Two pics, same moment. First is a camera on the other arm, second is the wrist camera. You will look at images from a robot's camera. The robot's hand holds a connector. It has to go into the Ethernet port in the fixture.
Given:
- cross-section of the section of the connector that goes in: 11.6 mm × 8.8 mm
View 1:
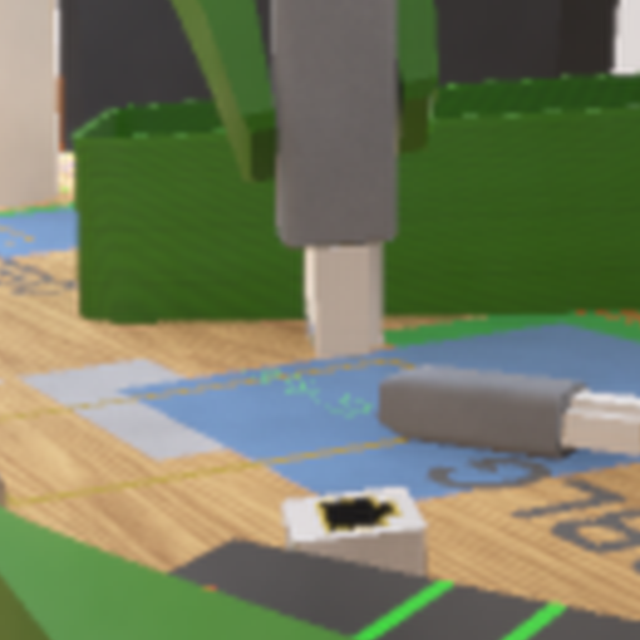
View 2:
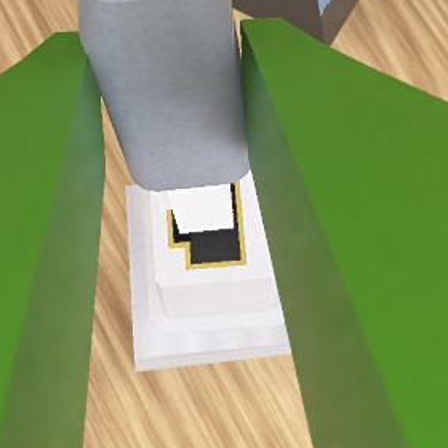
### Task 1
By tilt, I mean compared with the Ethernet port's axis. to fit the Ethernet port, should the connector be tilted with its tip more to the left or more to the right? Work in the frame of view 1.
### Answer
right

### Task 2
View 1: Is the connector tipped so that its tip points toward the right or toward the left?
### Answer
Its tip points toward the left.

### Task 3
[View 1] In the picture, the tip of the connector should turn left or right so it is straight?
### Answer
right

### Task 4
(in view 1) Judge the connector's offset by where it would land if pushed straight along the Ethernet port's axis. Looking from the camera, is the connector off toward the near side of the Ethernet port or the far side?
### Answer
Far side

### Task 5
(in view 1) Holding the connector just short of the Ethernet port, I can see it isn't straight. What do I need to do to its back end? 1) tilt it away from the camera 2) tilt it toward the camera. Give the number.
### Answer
1

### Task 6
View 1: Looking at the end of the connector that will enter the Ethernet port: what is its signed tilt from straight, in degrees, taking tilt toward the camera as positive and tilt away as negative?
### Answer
-2°
